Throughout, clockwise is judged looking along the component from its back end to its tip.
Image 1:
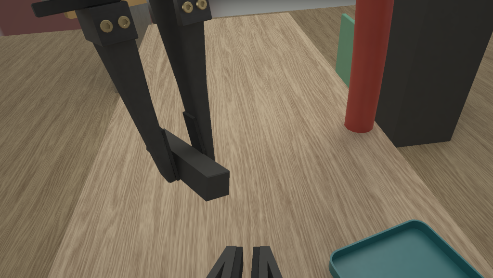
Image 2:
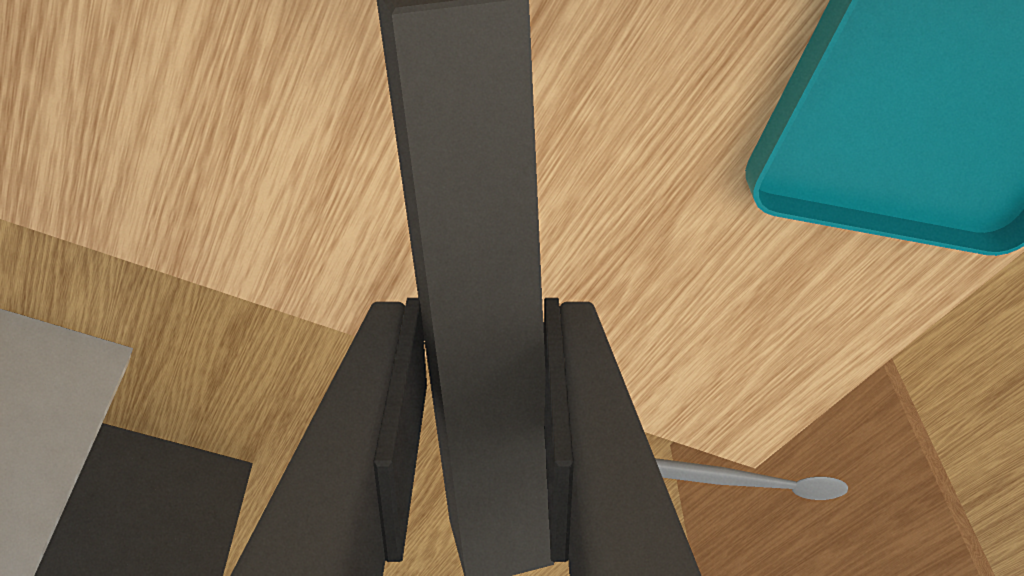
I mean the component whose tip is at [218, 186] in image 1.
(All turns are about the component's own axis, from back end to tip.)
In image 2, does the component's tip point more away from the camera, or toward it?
away

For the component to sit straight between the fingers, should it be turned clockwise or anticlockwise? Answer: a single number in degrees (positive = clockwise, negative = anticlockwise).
15

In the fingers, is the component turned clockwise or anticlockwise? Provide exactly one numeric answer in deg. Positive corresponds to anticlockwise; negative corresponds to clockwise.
15
